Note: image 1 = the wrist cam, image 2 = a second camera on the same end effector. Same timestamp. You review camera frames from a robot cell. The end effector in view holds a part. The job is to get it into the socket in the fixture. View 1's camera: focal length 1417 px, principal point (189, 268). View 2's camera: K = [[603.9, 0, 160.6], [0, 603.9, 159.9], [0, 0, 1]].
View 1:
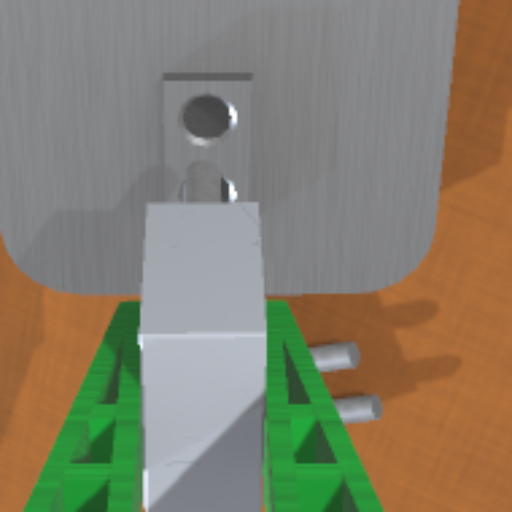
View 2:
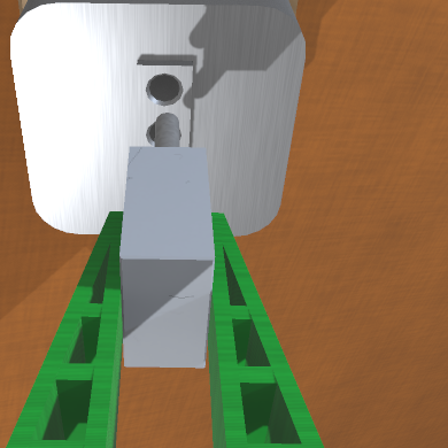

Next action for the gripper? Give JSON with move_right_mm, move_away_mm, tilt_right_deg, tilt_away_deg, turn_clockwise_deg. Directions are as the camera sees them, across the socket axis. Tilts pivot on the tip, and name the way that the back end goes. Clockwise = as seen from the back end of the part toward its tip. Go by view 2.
{"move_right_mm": -0.7, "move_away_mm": 0.7, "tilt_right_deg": 0, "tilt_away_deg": 0, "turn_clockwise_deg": 0}
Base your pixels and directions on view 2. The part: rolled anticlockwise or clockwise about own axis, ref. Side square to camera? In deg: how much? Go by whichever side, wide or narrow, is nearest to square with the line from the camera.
1 deg clockwise
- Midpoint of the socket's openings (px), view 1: (207, 158)
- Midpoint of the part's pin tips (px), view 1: (202, 215)
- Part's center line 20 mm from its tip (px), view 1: (202, 301)
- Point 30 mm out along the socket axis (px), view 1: (208, 277)
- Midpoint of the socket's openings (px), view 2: (164, 113)
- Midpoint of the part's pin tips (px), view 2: (166, 147)
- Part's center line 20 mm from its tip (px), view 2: (166, 211)
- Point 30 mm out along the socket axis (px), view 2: (163, 199)
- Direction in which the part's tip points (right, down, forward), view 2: [0.01, -0.59, 0.80]
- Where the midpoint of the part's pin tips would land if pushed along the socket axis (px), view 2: (166, 110)
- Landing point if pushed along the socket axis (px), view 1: (202, 162)
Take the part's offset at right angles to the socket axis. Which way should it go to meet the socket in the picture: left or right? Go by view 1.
Right
